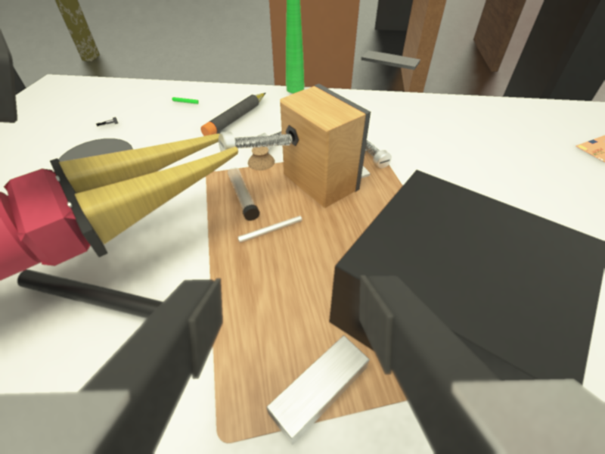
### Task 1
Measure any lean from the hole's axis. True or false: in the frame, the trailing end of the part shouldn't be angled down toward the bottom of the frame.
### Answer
False
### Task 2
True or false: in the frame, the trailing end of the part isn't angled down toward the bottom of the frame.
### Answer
True
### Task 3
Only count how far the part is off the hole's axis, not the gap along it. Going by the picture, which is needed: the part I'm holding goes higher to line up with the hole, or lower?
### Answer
higher
